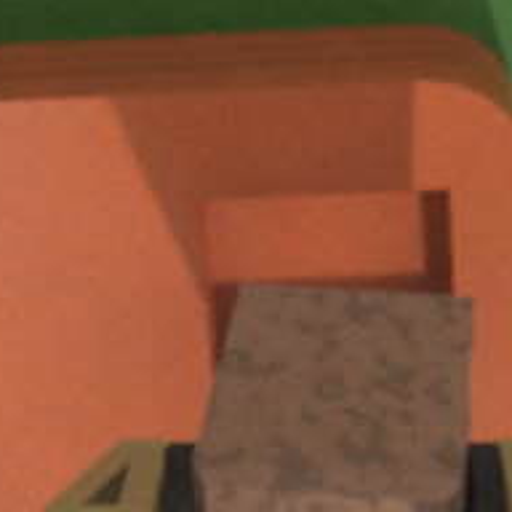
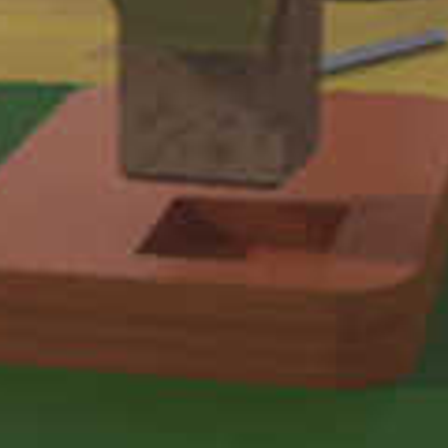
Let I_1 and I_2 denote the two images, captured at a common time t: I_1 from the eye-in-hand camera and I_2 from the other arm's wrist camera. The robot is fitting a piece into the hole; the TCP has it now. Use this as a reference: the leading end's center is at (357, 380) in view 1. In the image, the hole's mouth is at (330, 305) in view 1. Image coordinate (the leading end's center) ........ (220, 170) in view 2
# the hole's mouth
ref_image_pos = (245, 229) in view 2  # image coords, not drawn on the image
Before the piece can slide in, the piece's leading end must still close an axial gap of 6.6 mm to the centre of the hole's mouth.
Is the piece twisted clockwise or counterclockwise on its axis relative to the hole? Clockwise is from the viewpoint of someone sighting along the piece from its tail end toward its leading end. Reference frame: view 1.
Clockwise

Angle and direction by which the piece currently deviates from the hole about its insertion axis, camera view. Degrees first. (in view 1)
3° clockwise

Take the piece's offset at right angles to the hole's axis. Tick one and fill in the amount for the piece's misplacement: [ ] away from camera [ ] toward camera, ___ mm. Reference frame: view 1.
Away from camera, 1.9 mm

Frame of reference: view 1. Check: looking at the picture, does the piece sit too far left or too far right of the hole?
Too far right

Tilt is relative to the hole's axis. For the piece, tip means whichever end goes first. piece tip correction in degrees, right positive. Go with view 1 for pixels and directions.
-6

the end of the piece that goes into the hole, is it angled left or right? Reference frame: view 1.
right

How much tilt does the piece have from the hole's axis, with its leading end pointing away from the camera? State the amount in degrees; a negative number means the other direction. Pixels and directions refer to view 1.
0
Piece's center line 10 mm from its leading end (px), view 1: (343, 473)
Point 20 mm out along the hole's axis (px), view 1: (329, 484)
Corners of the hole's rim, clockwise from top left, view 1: (196, 201), (450, 189), (458, 404), (216, 415)
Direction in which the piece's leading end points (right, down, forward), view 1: [0.11, -0.33, 0.94]
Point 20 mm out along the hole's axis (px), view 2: (244, 32)
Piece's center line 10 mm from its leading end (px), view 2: (222, 69)
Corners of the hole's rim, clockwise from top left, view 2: (175, 195), (350, 205), (322, 267), (132, 255)
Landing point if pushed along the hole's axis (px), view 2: (221, 234)
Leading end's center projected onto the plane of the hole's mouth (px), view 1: (356, 327)

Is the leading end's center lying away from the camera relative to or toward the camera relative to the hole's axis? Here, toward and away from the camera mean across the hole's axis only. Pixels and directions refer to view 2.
Toward

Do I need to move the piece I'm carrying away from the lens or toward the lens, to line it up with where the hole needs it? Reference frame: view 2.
I need to move it away from the lens.
